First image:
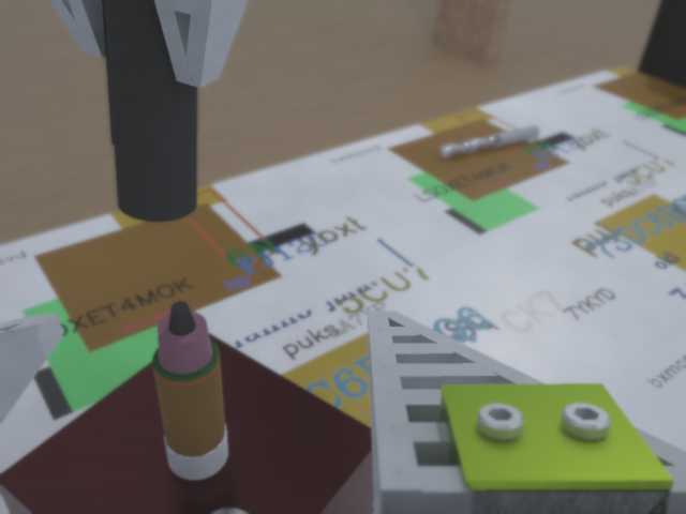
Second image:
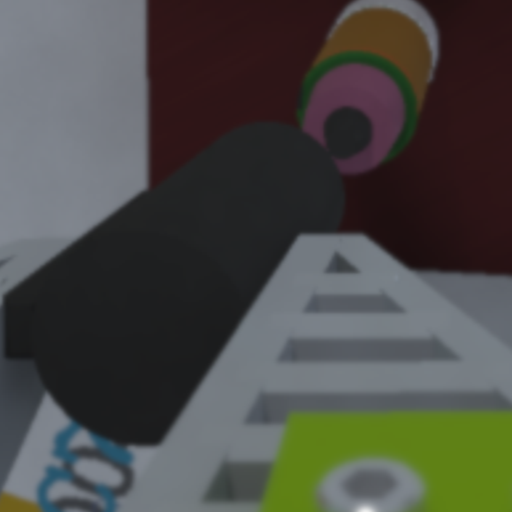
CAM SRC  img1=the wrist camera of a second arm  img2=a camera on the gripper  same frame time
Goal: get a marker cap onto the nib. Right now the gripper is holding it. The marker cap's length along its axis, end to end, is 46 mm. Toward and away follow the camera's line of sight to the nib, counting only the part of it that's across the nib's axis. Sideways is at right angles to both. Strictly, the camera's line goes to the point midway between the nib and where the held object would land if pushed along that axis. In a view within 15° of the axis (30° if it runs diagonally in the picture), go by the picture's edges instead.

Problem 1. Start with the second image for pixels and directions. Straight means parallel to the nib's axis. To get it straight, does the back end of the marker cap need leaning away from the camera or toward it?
Away from the camera
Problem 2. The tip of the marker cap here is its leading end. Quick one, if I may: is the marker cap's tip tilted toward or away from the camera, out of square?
Away
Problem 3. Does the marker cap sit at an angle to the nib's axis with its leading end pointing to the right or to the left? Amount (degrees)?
Right, 3 deg
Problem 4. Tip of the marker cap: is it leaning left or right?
Right.
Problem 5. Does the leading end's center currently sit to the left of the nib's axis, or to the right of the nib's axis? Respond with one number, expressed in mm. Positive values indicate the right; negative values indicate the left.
-4
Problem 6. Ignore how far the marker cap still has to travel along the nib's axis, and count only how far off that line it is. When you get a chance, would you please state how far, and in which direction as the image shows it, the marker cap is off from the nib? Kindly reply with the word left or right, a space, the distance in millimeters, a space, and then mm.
left 4 mm
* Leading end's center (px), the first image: (158, 204)
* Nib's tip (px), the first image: (179, 306)
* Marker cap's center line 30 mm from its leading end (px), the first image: (153, 38)
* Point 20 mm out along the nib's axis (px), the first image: (169, 223)
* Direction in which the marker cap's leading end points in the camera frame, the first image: [-0.11, 0.86, 0.50]
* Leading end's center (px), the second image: (269, 196)
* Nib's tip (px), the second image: (341, 144)
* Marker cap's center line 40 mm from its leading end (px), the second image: (163, 314)
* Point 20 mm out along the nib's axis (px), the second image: (315, 205)
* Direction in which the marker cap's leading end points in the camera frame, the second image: [0.04, -0.14, 0.99]
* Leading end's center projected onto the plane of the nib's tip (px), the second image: (303, 131)
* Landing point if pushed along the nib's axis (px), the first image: (170, 295)
